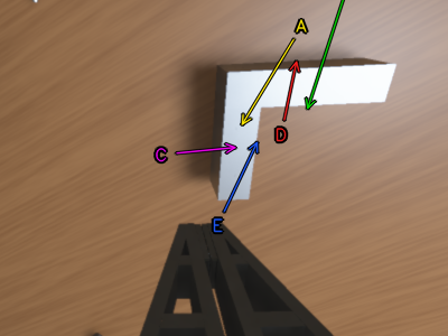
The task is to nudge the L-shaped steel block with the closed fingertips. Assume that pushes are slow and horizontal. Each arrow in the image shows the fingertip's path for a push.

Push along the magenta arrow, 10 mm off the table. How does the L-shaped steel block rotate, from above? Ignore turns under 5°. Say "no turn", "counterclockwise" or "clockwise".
counterclockwise

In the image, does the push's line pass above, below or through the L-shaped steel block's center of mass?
Below it

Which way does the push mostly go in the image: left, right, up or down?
right

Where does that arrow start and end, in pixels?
From (176, 153) to (234, 147)
